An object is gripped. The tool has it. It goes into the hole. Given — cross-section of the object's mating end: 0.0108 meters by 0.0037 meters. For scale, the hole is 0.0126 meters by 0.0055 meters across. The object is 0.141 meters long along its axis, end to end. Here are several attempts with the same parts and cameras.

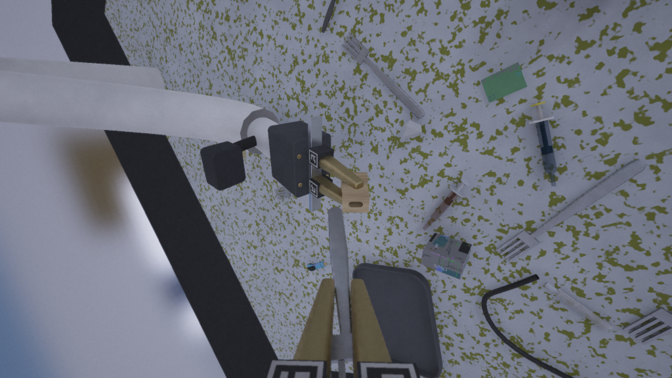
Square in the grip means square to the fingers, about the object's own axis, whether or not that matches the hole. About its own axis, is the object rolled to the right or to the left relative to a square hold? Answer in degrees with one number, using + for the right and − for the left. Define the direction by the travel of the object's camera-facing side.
-5
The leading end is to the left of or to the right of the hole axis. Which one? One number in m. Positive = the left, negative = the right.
0.0170
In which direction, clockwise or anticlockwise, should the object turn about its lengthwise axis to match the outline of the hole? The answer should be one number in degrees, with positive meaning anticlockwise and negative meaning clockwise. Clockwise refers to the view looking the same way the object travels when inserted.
-5
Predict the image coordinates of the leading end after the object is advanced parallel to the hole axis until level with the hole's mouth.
[335, 193]
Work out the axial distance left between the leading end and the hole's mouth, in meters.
0.0237 m

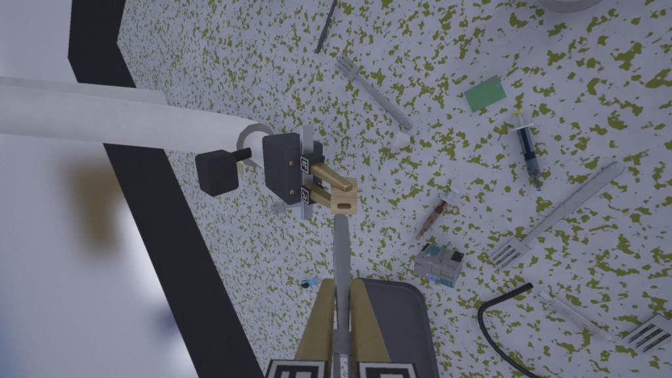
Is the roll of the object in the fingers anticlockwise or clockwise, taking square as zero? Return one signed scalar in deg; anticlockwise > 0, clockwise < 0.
-9
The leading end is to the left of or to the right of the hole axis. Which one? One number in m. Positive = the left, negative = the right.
0.0024
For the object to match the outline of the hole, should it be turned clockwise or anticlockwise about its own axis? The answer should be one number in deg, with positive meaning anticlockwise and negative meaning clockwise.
9
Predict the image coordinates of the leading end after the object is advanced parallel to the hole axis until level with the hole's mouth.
[341, 201]
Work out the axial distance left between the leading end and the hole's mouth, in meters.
0.0264 m

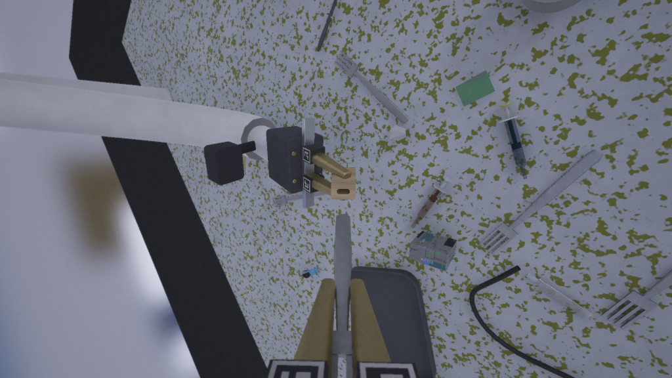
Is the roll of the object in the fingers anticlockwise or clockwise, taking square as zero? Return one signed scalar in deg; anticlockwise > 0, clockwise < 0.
0
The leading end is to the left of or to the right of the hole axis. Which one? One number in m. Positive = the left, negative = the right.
0.0000
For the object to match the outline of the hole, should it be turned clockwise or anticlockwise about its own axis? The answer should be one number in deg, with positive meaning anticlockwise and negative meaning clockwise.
0
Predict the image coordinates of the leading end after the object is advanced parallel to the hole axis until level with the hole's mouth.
[343, 191]
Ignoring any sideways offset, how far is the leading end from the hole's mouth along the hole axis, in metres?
Unclear from this far: about 0.0430 to 0.0690 m. A closer look would help.

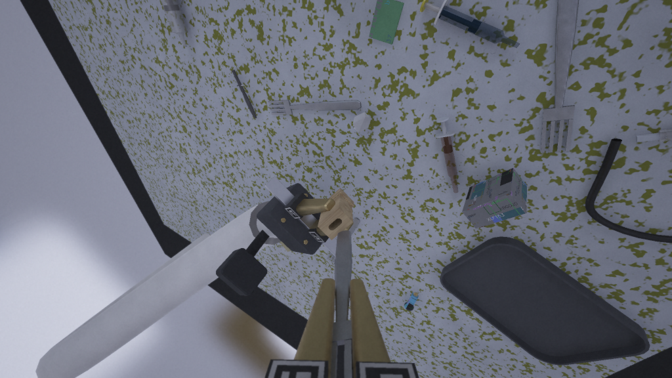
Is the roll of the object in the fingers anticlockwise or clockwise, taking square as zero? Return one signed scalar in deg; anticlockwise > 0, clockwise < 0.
12
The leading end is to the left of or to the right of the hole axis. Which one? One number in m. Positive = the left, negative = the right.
-0.0074
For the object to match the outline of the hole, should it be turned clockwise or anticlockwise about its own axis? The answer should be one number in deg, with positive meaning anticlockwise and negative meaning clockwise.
31
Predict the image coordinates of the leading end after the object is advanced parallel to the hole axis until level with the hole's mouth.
[344, 231]
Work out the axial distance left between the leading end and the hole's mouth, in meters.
0.0003 m

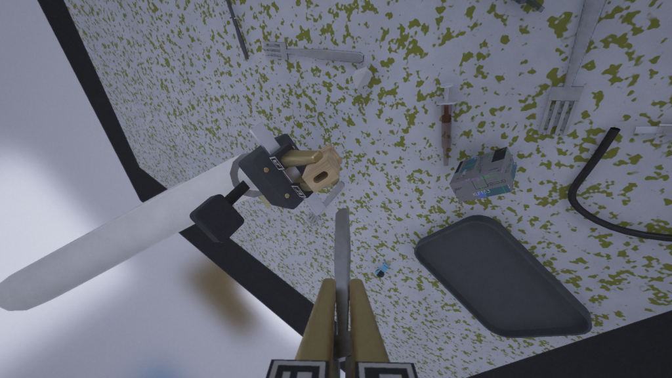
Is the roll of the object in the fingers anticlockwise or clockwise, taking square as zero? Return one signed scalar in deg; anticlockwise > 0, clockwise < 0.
26
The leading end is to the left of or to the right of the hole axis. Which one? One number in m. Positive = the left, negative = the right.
-0.0188
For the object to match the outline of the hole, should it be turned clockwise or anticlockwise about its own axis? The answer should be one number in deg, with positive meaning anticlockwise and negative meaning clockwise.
9
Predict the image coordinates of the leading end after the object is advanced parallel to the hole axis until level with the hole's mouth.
[342, 207]
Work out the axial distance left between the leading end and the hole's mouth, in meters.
0.0045 m

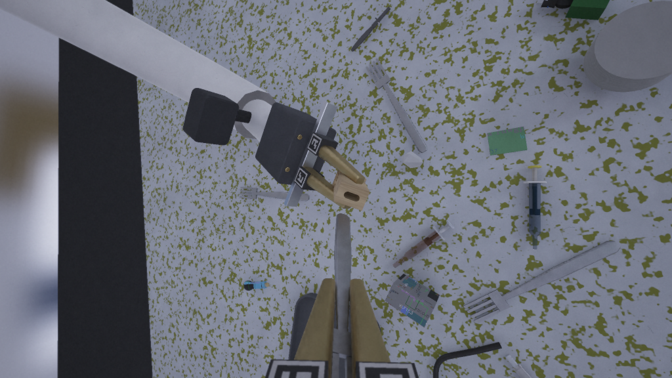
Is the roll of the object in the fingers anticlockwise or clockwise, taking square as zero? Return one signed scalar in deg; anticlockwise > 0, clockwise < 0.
-18
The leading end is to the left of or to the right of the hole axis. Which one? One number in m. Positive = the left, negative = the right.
0.0089
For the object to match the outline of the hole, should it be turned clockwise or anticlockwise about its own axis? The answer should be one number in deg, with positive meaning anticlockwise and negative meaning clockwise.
-3
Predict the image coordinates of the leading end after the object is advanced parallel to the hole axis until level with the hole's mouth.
[343, 215]
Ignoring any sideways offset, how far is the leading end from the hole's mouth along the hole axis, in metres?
Unclear from this far: about 0.0000 to 0.0170 m. A closer look would help.

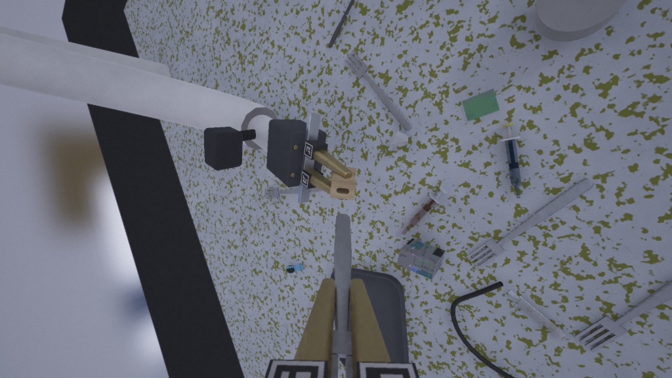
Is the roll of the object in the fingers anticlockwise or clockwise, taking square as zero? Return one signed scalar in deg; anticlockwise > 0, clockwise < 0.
-7
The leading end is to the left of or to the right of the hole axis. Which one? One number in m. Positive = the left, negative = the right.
-0.0005
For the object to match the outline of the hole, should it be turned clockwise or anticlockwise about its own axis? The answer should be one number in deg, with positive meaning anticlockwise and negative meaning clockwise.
0
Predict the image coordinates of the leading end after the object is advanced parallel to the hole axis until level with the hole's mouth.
[343, 191]
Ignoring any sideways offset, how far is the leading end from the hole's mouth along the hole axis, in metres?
Unclear from this far: about 0.0430 to 0.0690 m. A closer look would help.

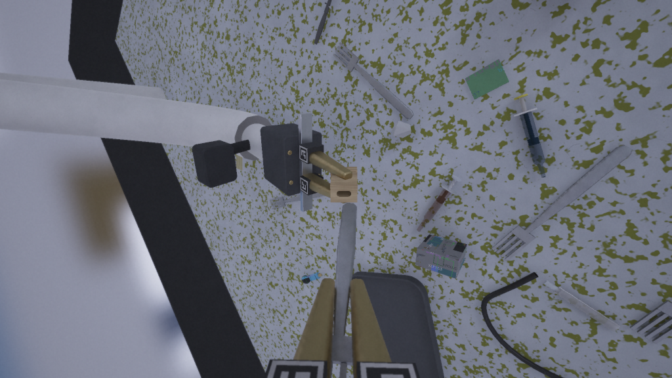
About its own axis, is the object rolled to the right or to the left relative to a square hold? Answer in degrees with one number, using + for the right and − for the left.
0
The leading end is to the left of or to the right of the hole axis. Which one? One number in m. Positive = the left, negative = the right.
-0.0047
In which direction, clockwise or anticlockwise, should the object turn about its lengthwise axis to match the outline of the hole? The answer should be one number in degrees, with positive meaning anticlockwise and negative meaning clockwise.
1
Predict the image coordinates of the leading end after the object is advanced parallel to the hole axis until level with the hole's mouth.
[349, 191]
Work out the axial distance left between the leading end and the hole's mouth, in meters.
0.0264 m
